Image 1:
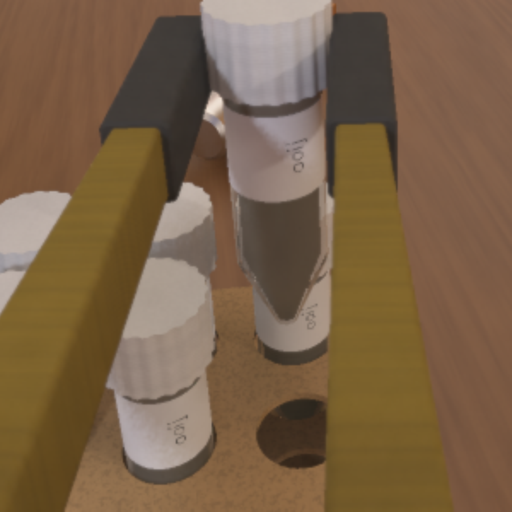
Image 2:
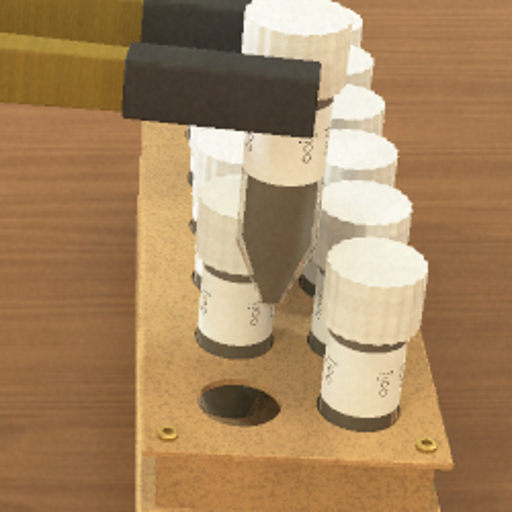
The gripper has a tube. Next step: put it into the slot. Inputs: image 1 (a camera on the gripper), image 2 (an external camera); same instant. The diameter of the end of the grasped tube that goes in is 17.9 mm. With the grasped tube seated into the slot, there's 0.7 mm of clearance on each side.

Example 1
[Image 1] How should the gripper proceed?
Shift the tube 1.7 mm right and 4.9 mm toward the camera. Then slide it straight in.
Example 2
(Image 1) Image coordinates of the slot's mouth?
x=301, y=429
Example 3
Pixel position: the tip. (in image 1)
x=286, y=316
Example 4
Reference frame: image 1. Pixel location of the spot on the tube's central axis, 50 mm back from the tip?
x=272, y=100
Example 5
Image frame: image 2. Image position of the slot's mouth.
x=239, y=402
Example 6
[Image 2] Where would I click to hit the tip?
x=269, y=302
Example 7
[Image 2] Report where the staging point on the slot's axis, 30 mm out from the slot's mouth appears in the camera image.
x=249, y=290
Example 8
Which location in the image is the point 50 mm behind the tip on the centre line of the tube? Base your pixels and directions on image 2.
x=290, y=101
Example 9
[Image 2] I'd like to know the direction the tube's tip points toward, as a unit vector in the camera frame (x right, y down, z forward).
[-0.05, 0.88, 0.48]
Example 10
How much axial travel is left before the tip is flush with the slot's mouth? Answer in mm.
26.1 mm
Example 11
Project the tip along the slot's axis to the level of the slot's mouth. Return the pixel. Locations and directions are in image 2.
x=260, y=399
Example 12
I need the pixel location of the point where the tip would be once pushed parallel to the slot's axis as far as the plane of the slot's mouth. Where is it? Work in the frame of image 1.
x=292, y=411
